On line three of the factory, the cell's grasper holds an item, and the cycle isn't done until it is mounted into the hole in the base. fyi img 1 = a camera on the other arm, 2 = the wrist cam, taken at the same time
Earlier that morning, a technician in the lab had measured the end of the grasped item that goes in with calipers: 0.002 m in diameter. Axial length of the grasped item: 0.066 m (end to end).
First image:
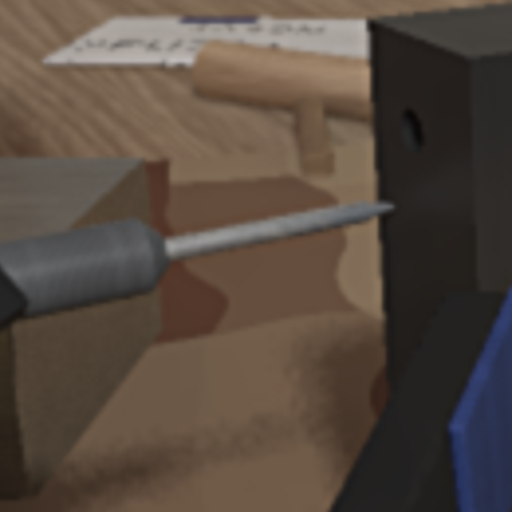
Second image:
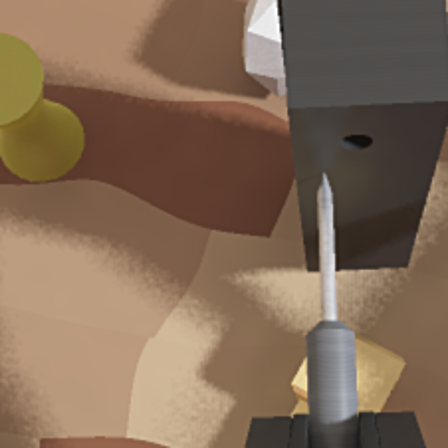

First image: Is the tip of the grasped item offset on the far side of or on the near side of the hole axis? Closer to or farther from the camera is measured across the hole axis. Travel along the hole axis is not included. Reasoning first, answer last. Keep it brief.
The first image: tip at (393, 205), hole at (412, 131)
The second image: tip at (323, 173), hole at (356, 142)
Let g be the gap along the axis, d the offset away from the first image's camera, and s the offset downward in the first image
s ≈ 6.4 mm
In the first image it looks 2.9 mm out along the axis: 0.91 g + 0.42 d - 0.01 s = 2.9
In the second image it looks -4.6 mm across the axis (right is positive): -0.96 d + 0.27 s = -4.6
Solving: g = 0.2 mm, d = 6.6 mm
So: Far side
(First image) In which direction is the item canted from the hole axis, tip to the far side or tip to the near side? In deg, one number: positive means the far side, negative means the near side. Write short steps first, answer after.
If it were straight, the item would be seen about 66° from end-on
It's seen about 67° from end-on
Its back end leans 67 - 66 = 1° to the far side, so its tip points to the near side
So: -1
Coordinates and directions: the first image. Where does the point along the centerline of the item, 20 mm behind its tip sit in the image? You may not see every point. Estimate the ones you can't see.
(170, 250)
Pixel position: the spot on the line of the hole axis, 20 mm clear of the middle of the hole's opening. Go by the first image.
(182, 170)
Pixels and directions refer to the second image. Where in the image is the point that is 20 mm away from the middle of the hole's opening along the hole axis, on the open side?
(366, 297)
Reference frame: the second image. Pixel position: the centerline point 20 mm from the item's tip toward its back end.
(329, 317)
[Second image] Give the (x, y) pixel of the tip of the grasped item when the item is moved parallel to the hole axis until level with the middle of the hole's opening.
(323, 172)
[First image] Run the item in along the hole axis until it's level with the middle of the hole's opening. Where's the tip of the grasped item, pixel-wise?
(395, 205)
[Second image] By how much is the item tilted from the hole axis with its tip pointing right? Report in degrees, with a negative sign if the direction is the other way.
1
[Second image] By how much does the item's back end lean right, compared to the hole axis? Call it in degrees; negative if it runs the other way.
-1
